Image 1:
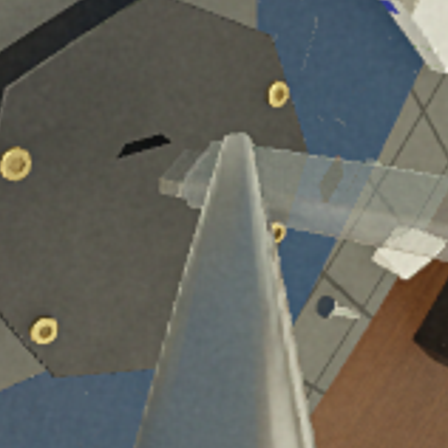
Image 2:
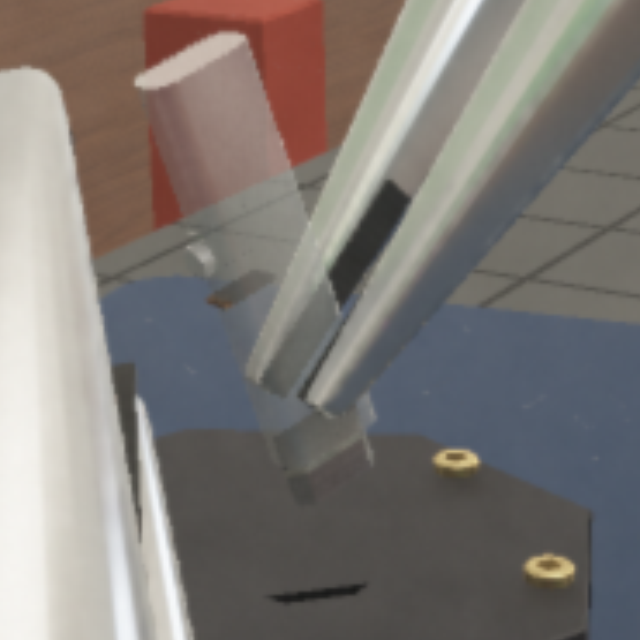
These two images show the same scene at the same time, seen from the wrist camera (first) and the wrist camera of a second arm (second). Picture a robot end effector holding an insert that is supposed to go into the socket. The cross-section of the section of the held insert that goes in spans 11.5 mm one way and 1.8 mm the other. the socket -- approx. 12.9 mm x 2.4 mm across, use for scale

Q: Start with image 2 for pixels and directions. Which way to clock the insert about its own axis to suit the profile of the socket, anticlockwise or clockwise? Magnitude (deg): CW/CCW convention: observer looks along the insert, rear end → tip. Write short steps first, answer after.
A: Across its tip, its midline runs from [305, 507] to [374, 461]
Matched to the socket, that would run from [298, 501] to [382, 467]
So it's rolled about 21° anticlockwise
=> Clockwise, 21°
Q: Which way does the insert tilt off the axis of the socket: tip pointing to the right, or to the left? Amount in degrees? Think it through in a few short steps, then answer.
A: Tip at [340, 484]
50 mm back along its center line: [202, 94]
If it were straight, that would be at [331, 55]
The difference has a component of 128.5 px to the left
At about 9.44 px/mm, that's 128.5 / 9.44 = 13.6 mm
Its rear end leans asin(13.6 / 50) = 16° that way, so its tip points to the right
=> Right, 16°
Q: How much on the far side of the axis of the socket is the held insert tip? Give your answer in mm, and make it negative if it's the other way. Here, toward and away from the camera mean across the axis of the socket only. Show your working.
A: Image 2: tip at [340, 484], socket at [318, 594]
Image 1: tip at [174, 167], socket at [144, 144]
Let g be the gap along the axis, d the offset away from image 2's camera, and s the offset to the right in image 2
s ≈ 2.8 mm
In image 2 it looks 12.5 mm out along the axis: 0.9 g + 0.44 d = 12.5
In image 1 it looks 1.6 mm across the axis (down is positive): 0.95 d + 0.32 s = 1.6
Solving: g = 13.5 mm, d = 0.7 mm
=> 0.7
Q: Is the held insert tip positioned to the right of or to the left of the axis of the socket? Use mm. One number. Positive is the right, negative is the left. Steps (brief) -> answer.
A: Tip at [340, 484], socket at [318, 594]
Gap along the axis ≈ 13.6 mm
Pushed straight in, it lands at [342, 591]
Its miss has a component of 24.4 px to the right
Scale that way ≈ 8.62 px/mm
Offset = 24.4 / 8.62 = 2.8 mm
=> 2.8
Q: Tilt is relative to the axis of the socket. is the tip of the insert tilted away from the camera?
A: yes
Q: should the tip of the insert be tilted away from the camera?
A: no
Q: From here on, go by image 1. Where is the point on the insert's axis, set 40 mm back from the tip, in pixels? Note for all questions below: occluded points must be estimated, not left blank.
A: [397, 208]
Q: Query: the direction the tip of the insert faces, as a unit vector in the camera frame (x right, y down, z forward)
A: [-0.86, -0.18, 0.49]
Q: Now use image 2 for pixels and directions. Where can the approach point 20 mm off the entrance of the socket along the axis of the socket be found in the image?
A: [314, 435]
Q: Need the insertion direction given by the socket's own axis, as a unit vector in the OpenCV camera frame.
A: [0.06, 0.93, 0.36]
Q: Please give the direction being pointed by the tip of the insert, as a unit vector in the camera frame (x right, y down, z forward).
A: [0.34, 0.84, 0.42]
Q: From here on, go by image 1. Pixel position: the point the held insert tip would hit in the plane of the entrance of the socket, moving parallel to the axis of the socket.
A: [131, 147]
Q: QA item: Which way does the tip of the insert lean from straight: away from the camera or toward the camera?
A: The tip leans 13° toward the camera.
